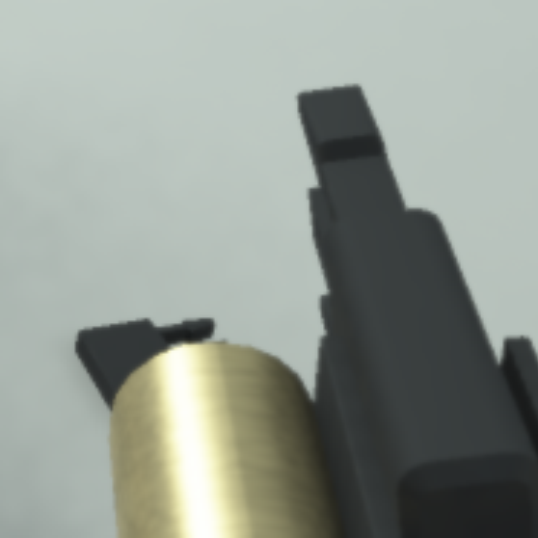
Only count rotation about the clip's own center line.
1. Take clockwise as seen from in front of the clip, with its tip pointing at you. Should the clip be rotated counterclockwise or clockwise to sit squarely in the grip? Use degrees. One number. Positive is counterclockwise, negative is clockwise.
10
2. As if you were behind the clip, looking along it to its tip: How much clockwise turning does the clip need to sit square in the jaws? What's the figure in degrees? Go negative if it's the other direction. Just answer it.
10
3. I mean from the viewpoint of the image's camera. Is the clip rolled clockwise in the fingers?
no
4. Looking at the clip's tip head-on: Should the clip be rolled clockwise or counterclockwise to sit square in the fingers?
counterclockwise
